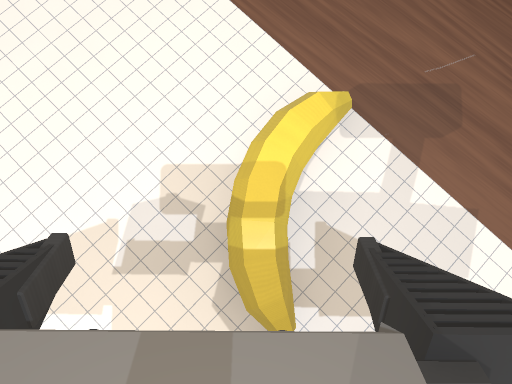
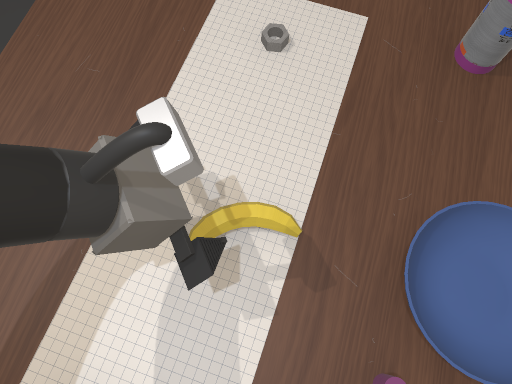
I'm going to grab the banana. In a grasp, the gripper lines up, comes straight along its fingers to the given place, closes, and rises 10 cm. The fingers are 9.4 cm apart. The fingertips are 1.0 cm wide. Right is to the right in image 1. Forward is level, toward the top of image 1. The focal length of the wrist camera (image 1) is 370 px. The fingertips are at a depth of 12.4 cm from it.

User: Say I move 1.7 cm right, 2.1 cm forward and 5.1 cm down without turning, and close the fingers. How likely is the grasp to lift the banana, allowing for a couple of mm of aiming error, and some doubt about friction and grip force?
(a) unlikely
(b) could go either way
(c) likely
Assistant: c
